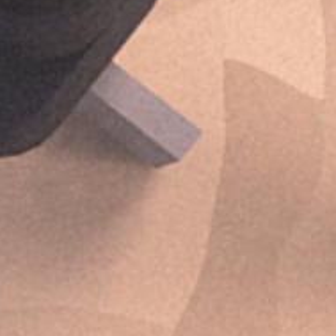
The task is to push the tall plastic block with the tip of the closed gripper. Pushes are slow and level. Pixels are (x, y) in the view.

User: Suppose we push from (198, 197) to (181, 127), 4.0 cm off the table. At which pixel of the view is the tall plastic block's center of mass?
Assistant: (130, 116)

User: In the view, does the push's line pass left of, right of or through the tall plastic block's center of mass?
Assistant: Right of it

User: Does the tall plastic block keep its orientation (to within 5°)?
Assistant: No
